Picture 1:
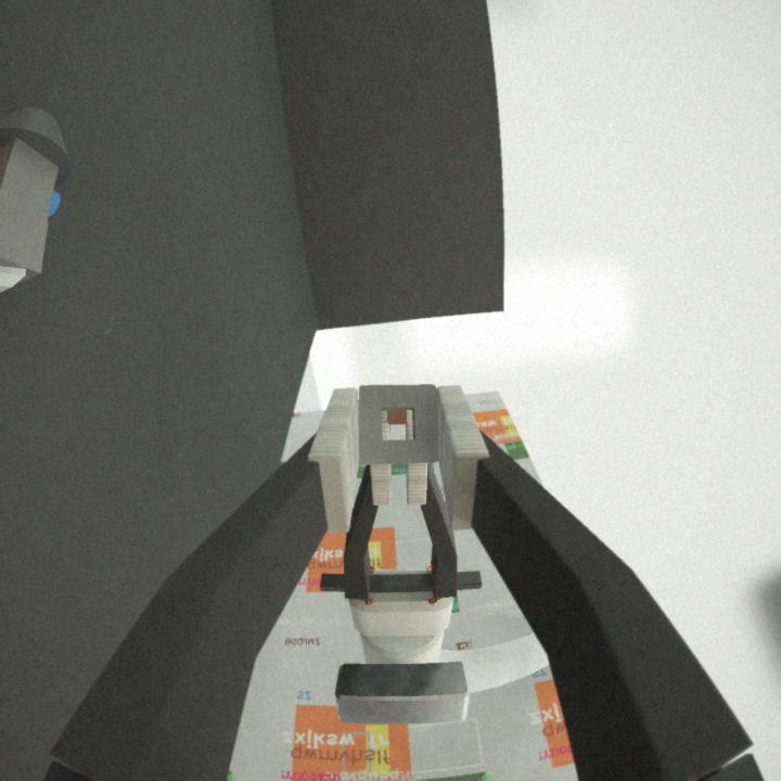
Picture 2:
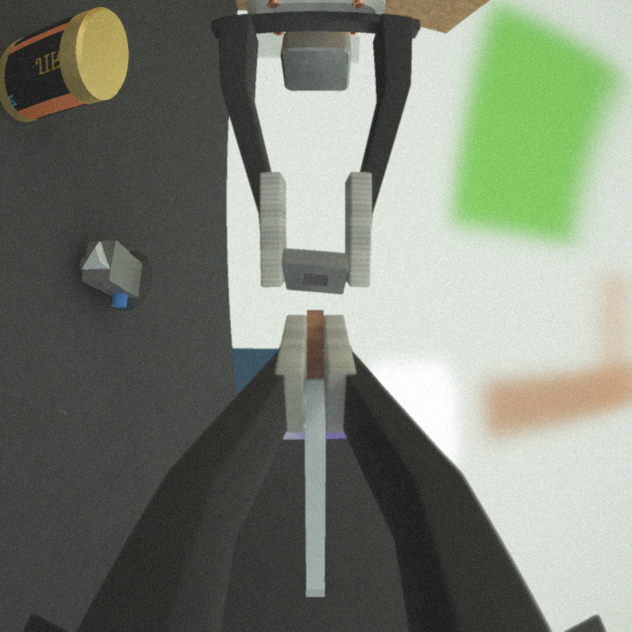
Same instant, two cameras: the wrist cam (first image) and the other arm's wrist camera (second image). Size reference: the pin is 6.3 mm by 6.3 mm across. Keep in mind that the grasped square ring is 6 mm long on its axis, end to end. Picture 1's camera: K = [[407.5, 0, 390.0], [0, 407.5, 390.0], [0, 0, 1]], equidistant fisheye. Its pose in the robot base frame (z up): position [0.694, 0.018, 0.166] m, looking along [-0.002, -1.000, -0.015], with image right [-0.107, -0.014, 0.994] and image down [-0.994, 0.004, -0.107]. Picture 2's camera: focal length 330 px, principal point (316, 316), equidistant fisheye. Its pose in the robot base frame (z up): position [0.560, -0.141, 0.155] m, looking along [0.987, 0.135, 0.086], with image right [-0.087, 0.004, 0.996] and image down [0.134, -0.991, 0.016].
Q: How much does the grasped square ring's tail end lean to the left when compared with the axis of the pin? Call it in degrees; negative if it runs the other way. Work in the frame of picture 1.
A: -5
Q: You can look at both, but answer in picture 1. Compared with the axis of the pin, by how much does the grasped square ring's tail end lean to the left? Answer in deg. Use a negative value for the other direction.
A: -5
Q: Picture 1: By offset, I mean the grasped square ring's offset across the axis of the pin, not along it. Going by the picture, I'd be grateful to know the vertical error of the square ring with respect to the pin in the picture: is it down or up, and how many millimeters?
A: Down, 2.5 mm
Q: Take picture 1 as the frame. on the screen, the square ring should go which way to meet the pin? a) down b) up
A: b
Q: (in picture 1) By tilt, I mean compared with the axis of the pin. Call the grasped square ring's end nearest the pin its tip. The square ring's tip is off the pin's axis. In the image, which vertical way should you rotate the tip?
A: Up
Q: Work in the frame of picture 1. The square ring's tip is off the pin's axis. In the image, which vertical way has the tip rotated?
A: Down
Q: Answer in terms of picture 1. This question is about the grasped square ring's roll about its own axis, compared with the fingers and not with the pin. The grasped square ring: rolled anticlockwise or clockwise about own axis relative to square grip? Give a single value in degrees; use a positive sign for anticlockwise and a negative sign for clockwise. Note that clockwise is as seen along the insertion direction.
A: 1
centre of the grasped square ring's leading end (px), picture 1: (397, 425)
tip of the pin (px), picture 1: (397, 415)
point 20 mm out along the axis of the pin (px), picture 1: (397, 420)
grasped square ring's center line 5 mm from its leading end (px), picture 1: (398, 423)
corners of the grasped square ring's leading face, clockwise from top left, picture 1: (358, 389), (432, 388), (436, 462), (359, 464)
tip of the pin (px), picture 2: (315, 311)
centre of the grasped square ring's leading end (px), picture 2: (314, 280)
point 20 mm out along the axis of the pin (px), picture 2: (315, 261)
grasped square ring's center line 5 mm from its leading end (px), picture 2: (316, 268)
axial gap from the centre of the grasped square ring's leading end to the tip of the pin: 11.7 mm
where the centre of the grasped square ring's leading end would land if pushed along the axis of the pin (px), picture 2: (314, 310)
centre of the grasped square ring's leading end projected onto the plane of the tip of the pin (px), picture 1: (397, 422)
